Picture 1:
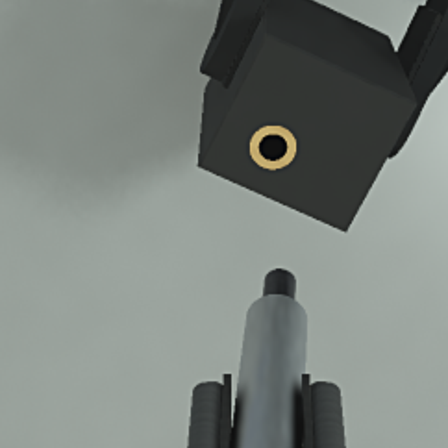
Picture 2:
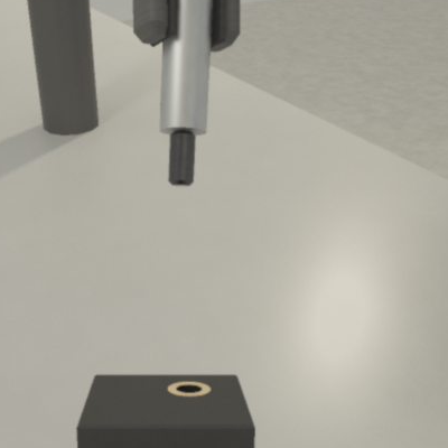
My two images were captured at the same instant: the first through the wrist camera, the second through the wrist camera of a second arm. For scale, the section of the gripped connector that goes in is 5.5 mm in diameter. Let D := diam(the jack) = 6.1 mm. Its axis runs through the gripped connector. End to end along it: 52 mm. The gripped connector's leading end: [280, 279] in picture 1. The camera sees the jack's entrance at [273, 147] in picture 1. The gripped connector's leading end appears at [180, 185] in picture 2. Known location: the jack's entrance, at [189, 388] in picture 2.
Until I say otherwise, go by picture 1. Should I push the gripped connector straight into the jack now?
No. Swing the gripped connector's tail end 5° to the right and 5° toward the viewer, pivoting on its tip. Shift the gripped connector 4.8 mm toward the viewer. Then slide it straight in.
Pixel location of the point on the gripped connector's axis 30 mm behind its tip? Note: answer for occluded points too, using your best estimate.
[269, 404]
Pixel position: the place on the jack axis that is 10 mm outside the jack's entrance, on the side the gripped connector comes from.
[274, 167]
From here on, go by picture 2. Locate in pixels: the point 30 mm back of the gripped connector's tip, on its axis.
[187, 34]
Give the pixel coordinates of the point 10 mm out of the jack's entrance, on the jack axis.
[189, 346]
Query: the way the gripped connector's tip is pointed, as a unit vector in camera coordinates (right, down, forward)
[-0.04, 0.98, 0.19]
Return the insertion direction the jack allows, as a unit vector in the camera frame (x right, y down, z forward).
[0.00, 0.95, 0.30]
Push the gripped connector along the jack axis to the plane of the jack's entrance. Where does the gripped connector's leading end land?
[179, 382]
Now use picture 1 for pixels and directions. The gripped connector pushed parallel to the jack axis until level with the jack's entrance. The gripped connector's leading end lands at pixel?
[272, 168]
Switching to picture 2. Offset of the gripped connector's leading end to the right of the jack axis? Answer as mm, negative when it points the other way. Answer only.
-2.3
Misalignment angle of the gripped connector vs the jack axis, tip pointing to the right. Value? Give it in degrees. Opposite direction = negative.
-2
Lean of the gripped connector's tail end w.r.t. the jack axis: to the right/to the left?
right
